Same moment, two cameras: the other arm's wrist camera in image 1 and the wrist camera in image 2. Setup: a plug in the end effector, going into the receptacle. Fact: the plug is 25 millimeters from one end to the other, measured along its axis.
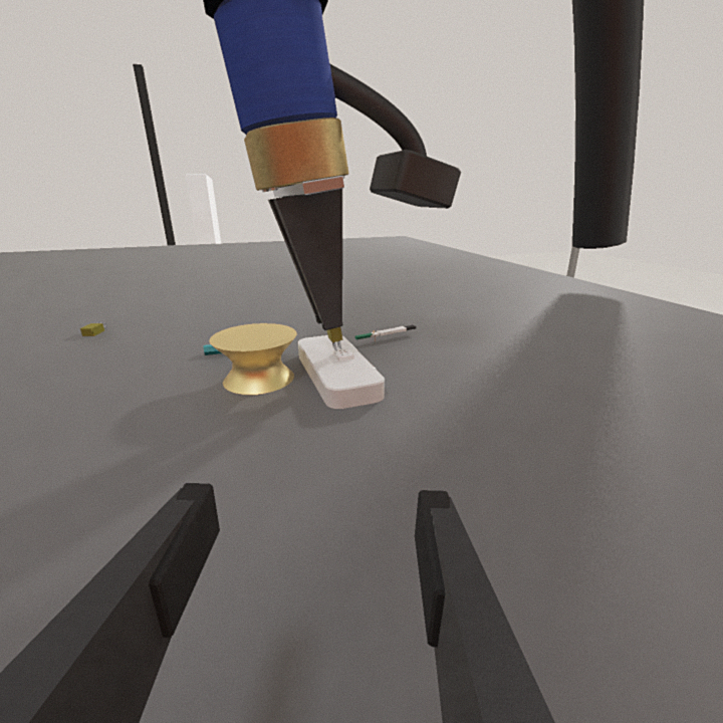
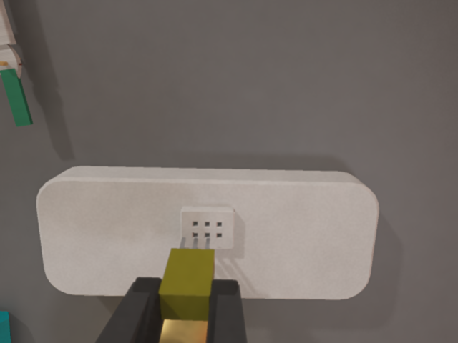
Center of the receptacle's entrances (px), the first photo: (343, 352)
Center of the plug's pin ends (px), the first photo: (337, 348)
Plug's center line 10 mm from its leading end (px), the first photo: (335, 336)
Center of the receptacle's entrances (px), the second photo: (207, 230)
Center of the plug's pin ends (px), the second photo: (196, 244)
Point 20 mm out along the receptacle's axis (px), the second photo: (202, 264)
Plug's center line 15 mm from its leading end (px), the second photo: (190, 278)
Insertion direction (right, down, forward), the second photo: [0.00, -0.26, 0.97]
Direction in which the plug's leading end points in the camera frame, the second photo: [0.02, -0.40, 0.92]
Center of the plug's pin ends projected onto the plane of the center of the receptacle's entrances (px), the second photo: (196, 240)
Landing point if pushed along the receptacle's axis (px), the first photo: (337, 351)
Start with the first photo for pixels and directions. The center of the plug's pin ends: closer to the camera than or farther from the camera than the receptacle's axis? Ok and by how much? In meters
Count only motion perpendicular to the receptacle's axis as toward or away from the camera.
0.002 m farther
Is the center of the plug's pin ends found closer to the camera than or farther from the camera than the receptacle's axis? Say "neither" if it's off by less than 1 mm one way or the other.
Farther
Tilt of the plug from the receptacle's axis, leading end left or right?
Right
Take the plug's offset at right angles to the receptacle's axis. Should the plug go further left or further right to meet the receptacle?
right
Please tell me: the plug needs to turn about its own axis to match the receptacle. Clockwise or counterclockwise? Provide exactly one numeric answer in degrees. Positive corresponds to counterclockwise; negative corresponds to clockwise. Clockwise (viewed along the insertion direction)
0
